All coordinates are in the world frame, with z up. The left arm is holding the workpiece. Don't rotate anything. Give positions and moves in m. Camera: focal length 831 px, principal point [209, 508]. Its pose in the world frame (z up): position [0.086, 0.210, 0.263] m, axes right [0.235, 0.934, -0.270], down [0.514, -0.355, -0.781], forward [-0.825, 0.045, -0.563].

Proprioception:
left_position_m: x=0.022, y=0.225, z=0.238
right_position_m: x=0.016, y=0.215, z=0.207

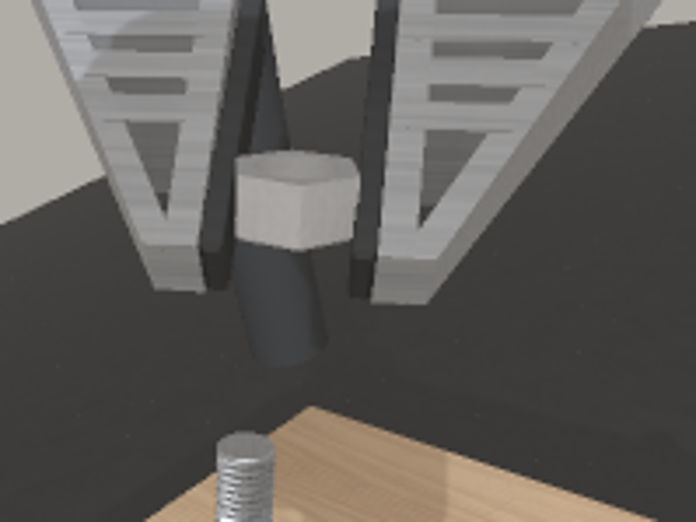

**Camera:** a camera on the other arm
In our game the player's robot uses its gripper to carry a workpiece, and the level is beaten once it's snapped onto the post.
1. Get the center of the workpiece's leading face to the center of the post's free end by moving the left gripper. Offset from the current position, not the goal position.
x=-0.001, y=-0.009, z=-0.019
